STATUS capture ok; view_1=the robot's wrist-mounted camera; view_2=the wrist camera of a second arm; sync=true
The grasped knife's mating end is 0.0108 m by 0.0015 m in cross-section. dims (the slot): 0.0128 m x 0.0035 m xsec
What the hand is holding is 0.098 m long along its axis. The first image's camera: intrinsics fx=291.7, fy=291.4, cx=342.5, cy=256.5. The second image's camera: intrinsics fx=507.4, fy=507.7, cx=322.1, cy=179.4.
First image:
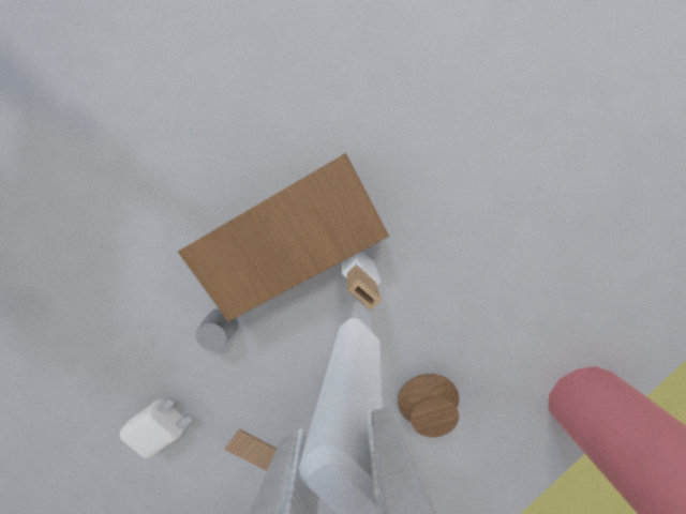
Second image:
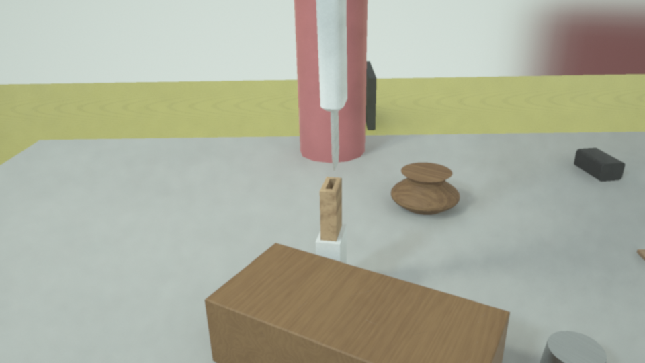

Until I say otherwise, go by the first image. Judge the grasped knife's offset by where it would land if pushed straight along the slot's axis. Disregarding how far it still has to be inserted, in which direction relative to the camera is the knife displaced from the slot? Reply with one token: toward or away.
away
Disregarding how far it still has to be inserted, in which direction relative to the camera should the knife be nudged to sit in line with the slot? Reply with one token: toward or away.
toward
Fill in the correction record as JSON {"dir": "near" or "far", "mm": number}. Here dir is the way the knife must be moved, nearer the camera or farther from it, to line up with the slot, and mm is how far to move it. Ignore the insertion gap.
{"dir": "near", "mm": 1.8}
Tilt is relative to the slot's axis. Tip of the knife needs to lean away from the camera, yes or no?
No
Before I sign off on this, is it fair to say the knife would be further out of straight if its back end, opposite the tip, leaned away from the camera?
No
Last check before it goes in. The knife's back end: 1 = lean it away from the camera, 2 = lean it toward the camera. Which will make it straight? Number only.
1
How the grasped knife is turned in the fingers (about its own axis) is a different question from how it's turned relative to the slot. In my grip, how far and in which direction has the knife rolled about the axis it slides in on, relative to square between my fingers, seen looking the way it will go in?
25° counterclockwise
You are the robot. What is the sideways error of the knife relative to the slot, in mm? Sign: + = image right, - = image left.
-1.9 mm
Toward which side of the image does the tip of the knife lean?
Right
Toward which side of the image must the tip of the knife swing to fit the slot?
Left
